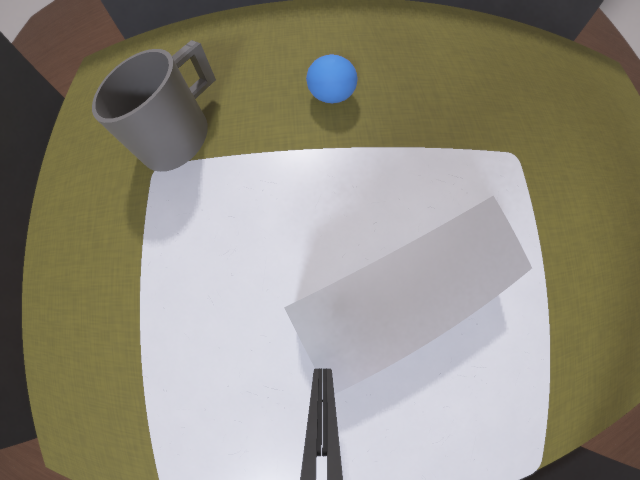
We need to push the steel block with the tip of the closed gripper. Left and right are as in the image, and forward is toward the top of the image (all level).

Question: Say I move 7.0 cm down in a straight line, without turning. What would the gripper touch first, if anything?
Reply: The steel block
